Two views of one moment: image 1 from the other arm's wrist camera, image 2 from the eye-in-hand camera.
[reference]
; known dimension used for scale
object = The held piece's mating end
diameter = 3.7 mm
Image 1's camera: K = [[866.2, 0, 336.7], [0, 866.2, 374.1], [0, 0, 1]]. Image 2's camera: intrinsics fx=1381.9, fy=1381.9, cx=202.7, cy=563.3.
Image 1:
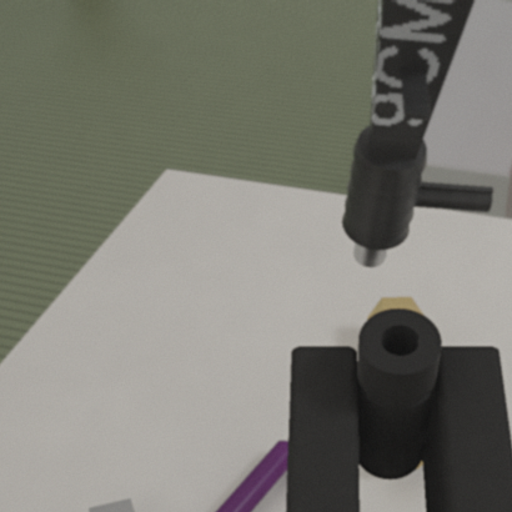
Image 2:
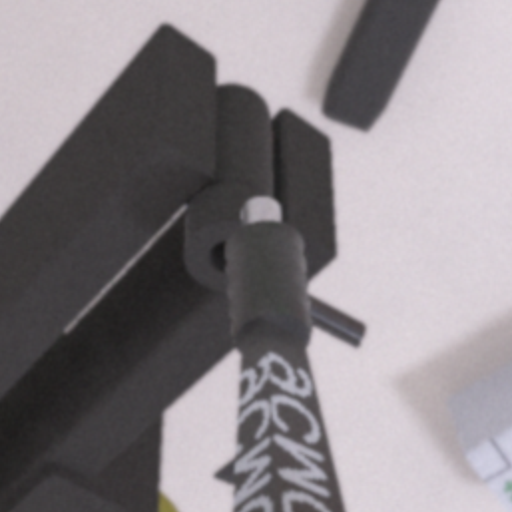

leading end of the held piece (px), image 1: (369, 255)
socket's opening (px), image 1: (400, 340)
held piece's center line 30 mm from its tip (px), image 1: (419, 12)
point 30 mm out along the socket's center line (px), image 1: (423, 111)
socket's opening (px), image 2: (229, 257)
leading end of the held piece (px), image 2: (260, 210)
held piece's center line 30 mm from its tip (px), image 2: (285, 470)
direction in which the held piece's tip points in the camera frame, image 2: [-0.05, -0.84, 0.53]
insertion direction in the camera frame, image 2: [0.01, -0.79, 0.61]
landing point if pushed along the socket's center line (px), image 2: (260, 184)
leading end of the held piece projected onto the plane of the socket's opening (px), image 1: (368, 279)

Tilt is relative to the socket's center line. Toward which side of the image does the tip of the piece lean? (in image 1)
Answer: Left

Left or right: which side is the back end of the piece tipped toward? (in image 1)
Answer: Right

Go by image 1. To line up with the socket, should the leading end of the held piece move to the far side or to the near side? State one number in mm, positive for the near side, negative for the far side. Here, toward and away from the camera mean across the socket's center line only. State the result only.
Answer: 8

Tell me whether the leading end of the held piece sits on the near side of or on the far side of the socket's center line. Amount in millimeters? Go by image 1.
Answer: far side, 8 mm

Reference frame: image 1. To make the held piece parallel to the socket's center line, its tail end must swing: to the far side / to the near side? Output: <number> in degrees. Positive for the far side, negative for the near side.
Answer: 1
